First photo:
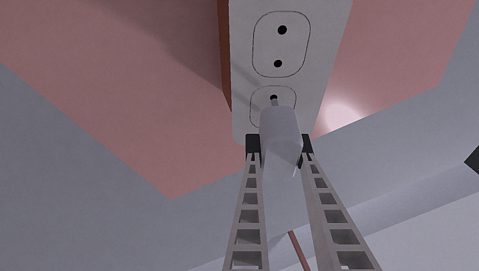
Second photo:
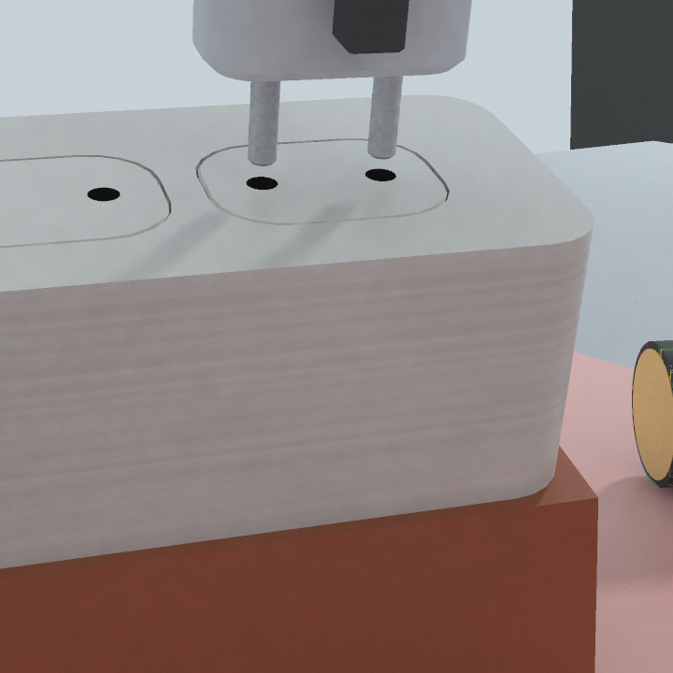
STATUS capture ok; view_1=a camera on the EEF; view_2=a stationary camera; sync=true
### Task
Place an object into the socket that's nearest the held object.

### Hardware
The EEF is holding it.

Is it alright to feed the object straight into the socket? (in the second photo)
Yes. It's lined up and straight, so slide it straight in.
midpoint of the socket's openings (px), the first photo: (272, 109)
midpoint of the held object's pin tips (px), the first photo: (272, 112)
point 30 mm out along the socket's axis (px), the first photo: (277, 141)
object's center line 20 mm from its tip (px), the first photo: (275, 133)
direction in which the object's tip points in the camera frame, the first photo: [0.00, -0.72, 0.69]
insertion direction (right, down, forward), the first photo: [0.00, -0.71, 0.70]
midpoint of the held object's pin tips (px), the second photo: (322, 158)
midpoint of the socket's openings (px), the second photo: (322, 179)
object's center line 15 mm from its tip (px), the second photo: (328, 64)
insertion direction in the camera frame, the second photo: [-0.06, 0.87, 0.50]
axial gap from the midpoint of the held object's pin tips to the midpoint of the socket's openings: 3 mm
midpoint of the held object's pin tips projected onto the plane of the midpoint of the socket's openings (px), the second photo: (321, 179)
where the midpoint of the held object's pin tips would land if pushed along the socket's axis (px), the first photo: (272, 108)
